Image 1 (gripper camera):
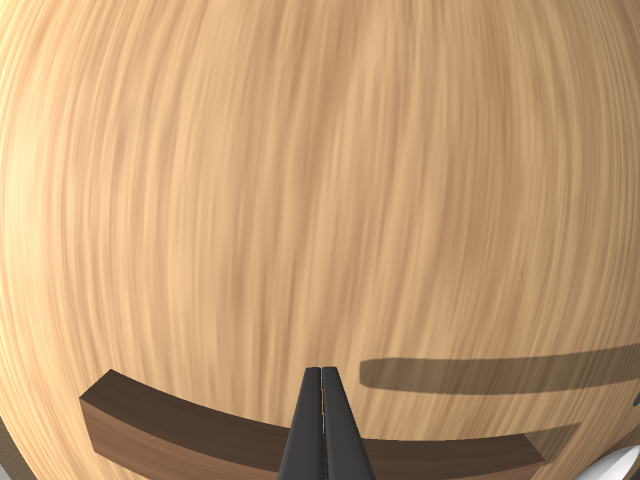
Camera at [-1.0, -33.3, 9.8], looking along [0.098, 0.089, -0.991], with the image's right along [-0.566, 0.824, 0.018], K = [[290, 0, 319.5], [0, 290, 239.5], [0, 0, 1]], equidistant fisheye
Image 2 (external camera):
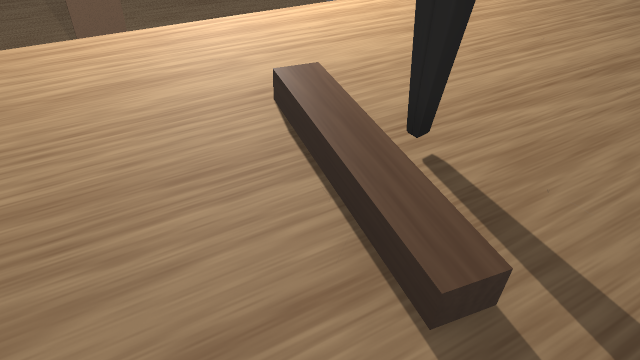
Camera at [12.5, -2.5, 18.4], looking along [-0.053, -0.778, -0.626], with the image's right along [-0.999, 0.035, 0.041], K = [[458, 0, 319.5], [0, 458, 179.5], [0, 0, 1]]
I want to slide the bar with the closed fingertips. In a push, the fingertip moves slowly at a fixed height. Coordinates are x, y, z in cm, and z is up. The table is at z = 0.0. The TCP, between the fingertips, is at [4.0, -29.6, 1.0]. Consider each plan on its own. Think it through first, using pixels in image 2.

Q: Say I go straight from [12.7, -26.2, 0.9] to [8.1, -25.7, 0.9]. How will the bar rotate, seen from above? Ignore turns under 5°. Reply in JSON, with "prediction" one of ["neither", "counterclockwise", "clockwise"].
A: Center of mass: [358, 159]
Path: [293, 160] to [366, 165]
The line of the push goes through the center of mass.
That leaves almost no lever to turn it.
Answer: {"prediction": "neither"}

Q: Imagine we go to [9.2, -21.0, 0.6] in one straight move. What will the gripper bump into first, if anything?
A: Path of the gripper's tip: [417, 133] to [354, 220]
Height above the table: 1.0 cm to 0.6 cm
After 3.7 cm, a finger hits the bar at [387, 136].
Answer: The bar
